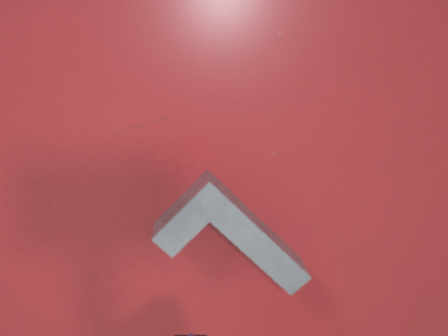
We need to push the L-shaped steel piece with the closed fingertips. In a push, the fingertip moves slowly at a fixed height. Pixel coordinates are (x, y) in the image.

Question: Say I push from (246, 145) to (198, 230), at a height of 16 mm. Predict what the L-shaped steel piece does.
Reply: It slides, and turns counterclockwise by about 40° (seen from above).
